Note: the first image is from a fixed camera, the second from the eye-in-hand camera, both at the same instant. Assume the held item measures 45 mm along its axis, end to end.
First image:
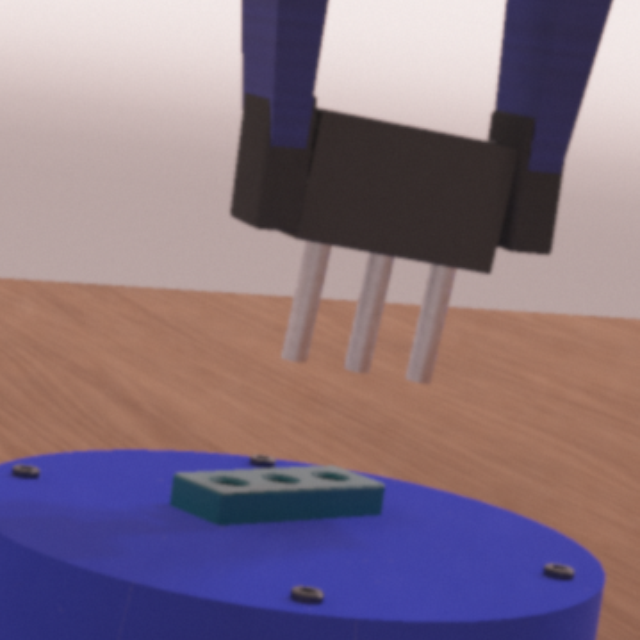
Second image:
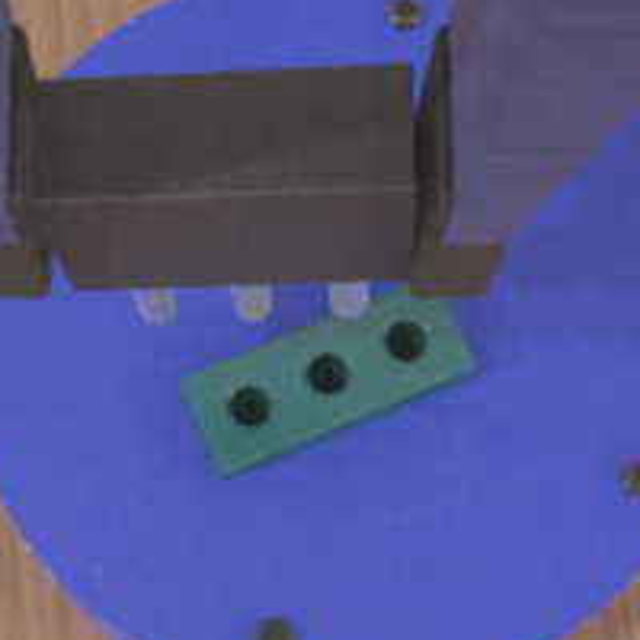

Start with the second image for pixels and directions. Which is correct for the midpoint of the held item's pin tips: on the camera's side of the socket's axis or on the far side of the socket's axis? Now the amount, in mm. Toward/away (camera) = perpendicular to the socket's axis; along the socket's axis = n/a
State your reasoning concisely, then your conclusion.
The second image: leading end at [253, 303], socket at [328, 371]
The first image: leading end at [356, 370], socket at [280, 478]
Let g be the gap along the axis, d the offset away from the second image's camera, and s the offset to the right in the second image
s ≈ -11.1 mm
In the second image it looks 6.4 mm out along the axis: 0.33 g + 0.94 d + 0.08 s = 6.4
In the first image it looks 21.1 mm out along the axis: 0.98 g - 0.21 d - 0.04 s = 21.1
Solving: g = 21.1 mm, d = 0.3 mm
Answer: Far side, 0.3 mm
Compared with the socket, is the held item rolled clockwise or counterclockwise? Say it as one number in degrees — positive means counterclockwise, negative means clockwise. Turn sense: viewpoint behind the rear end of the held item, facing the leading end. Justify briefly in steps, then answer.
Across its leading end, its midline runs from [141, 306] to [366, 299]
Matched to the socket, that would run from [150, 349] to [356, 257]
So it's rolled about 24° clockwise
Answer: -24
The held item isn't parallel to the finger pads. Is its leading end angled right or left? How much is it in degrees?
Right, 5°
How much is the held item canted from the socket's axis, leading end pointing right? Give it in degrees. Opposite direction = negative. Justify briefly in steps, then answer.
Leading end at [253, 303]
30 mm back along its center line: [233, 199]
If it were straight, that would be at [258, 196]
The difference has a component of 24.5 px left
At about 9.49 px/mm, that's 24.5 / 9.49 = 2.6 mm
Its rear end leans asin(2.6 / 30) = 5° that way, so its leading end points right
Answer: 5
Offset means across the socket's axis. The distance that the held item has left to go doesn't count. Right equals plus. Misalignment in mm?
-11.1 mm
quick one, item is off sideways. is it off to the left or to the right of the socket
to the left
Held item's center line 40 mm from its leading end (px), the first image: [404, 152]
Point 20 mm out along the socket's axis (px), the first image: [294, 370]
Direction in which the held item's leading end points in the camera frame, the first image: [-0.19, 0.97, 0.14]
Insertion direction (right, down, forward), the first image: [-0.11, 0.98, 0.17]
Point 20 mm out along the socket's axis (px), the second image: [339, 319]
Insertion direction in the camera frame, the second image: [0.00, 0.19, 0.98]
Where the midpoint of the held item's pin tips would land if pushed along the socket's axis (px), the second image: [250, 359]
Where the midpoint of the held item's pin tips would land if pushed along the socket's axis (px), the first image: [341, 484]
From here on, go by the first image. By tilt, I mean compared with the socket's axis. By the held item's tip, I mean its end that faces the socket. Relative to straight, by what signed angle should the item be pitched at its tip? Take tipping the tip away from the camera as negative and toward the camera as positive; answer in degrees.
-2°
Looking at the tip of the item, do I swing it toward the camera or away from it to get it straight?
Away
